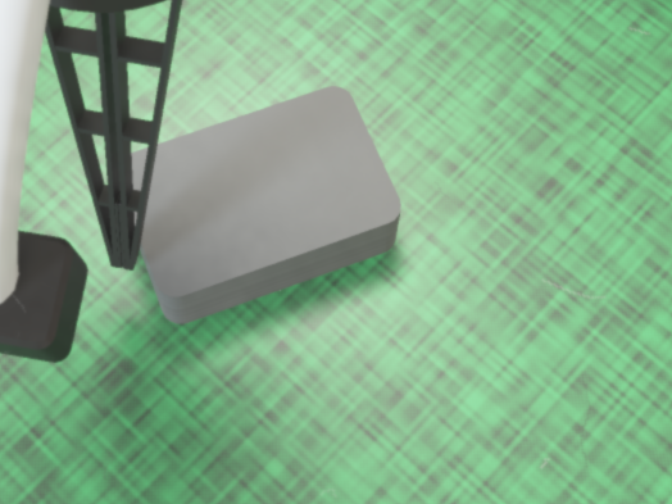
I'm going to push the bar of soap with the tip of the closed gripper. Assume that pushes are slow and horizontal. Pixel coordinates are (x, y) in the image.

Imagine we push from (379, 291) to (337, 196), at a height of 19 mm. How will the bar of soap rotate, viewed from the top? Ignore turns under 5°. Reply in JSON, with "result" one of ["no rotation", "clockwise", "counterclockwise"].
{"result": "counterclockwise"}
